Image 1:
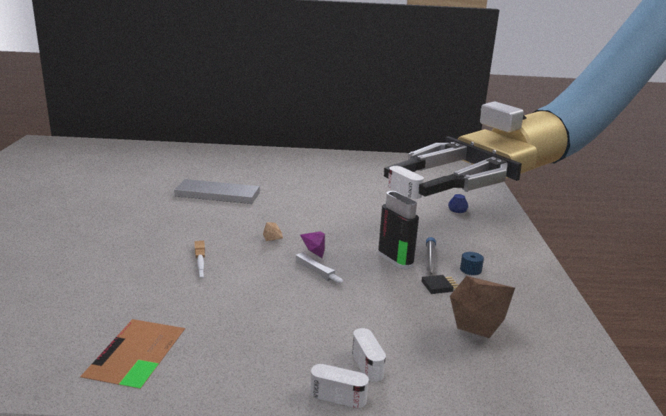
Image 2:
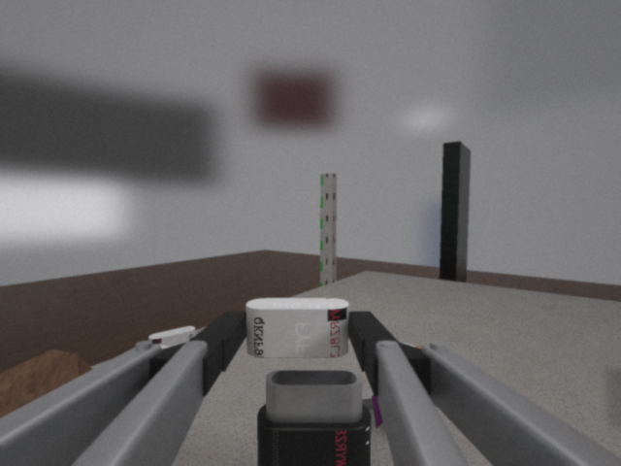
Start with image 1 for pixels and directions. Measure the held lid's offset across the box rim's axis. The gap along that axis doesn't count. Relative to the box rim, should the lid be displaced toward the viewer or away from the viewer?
Away from the viewer
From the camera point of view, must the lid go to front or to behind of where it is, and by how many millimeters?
To behind, 8.1 mm
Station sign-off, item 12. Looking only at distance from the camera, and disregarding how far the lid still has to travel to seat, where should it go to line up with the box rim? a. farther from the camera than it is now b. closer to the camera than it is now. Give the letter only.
a
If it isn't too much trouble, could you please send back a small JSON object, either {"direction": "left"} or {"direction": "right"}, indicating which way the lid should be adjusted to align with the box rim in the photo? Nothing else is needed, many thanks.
{"direction": "left"}
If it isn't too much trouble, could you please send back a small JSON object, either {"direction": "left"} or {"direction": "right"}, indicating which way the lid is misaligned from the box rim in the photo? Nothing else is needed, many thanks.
{"direction": "right"}
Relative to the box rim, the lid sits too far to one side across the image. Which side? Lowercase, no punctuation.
right
